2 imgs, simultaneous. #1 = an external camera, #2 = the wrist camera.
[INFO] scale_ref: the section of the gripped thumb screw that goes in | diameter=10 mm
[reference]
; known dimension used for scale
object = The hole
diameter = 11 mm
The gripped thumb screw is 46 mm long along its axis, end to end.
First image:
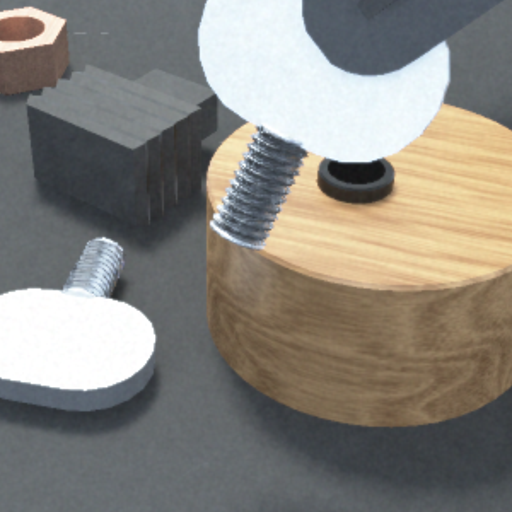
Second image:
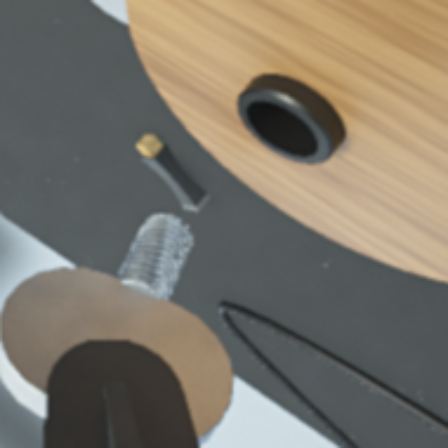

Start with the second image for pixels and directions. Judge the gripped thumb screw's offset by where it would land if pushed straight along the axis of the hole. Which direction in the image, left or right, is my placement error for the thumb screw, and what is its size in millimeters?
Left, 3 mm

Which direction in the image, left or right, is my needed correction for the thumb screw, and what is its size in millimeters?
Right, 3 mm

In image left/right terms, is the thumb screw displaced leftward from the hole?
Yes

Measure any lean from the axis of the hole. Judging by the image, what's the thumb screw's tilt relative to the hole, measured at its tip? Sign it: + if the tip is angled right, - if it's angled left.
-10.8°

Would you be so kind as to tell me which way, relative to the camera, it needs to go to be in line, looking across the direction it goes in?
Toward the camera

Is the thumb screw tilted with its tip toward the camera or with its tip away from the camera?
It's tilted 30.4° with its tip away from the camera.

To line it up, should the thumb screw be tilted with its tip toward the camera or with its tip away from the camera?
Tilt it 30.4° with its tip toward the camera.

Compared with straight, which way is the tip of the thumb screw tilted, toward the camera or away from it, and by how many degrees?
Away from the camera, 30.4°
